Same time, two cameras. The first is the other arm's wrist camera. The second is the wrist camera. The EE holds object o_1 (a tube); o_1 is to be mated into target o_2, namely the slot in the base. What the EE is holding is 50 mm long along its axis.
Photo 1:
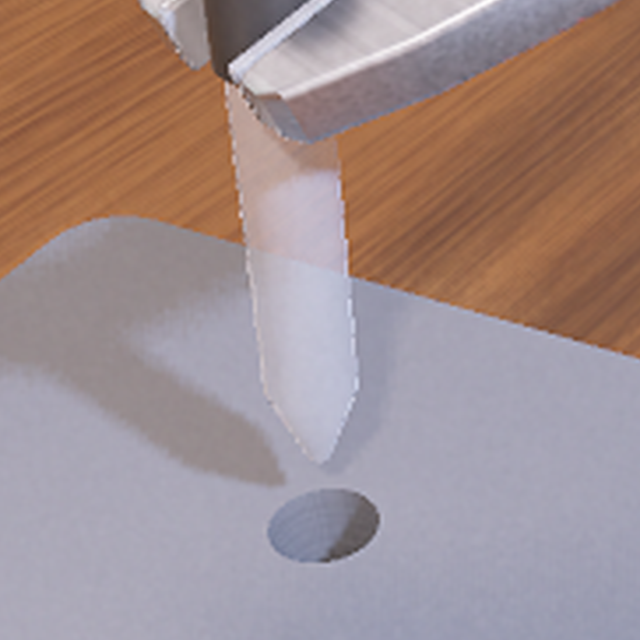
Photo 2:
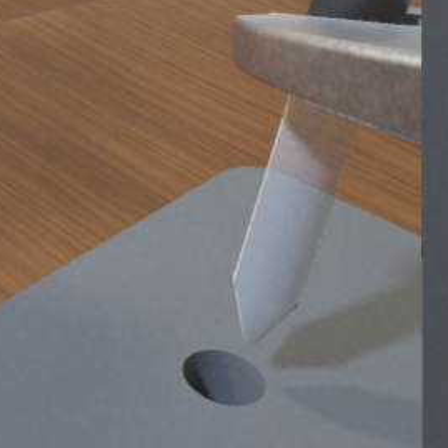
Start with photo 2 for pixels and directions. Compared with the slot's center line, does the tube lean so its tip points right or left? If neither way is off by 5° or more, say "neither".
neither
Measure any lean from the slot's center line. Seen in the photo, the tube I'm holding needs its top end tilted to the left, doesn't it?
Yes
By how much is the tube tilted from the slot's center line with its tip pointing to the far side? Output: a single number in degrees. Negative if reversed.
4
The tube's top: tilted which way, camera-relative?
Toward the camera.
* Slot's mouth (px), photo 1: x=323, y=525
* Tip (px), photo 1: x=318, y=455
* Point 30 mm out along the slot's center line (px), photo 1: x=263, y=255
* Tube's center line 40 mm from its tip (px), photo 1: x=273, y=42
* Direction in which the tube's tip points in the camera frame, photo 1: [-0.03, 0.74, 0.67]
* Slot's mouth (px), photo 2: x=224, y=377
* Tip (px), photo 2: x=251, y=337
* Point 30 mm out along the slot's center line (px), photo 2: x=272, y=164
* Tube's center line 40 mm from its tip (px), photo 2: x=343, y=52
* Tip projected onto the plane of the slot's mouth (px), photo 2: x=240, y=383
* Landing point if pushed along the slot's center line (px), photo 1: x=330, y=510
